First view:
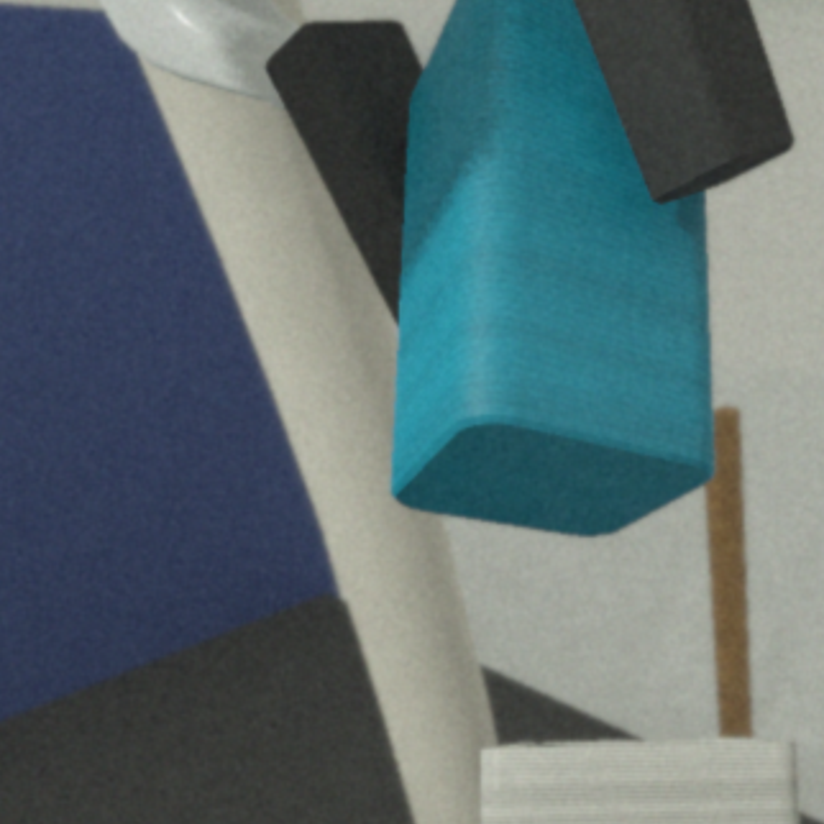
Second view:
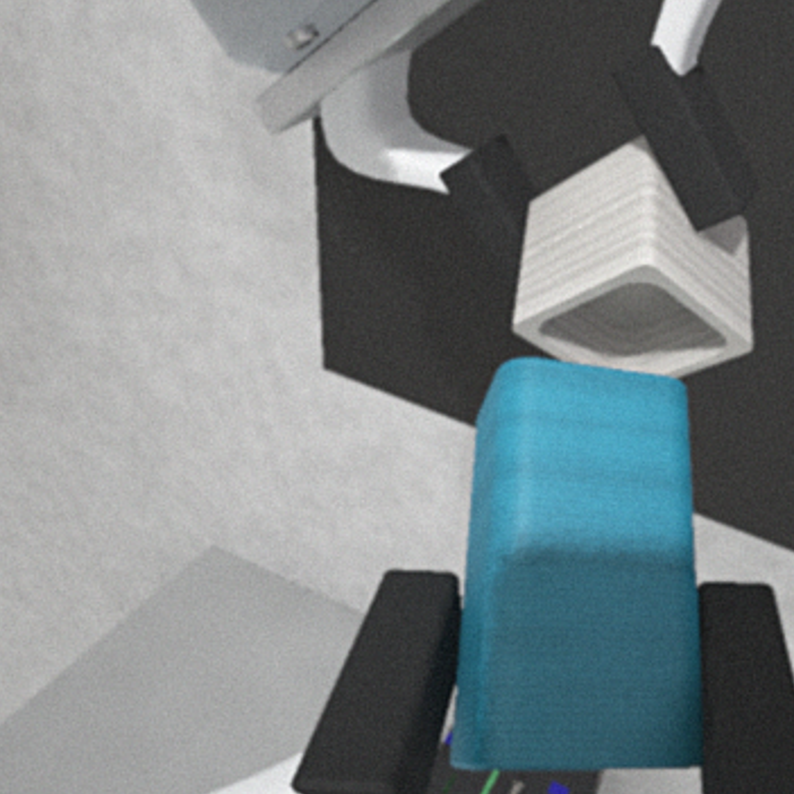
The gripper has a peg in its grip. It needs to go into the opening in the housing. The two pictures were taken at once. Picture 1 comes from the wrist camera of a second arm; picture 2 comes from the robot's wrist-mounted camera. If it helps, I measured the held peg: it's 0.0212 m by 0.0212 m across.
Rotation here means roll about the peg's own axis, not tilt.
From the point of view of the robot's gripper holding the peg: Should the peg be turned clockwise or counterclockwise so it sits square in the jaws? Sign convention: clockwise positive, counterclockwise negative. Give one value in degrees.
-18

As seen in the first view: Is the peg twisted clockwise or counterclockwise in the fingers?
counterclockwise

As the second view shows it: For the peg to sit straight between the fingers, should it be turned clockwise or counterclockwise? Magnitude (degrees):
counterclockwise, 18 degrees

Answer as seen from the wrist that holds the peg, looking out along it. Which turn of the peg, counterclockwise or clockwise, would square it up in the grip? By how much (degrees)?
counterclockwise, 18 degrees
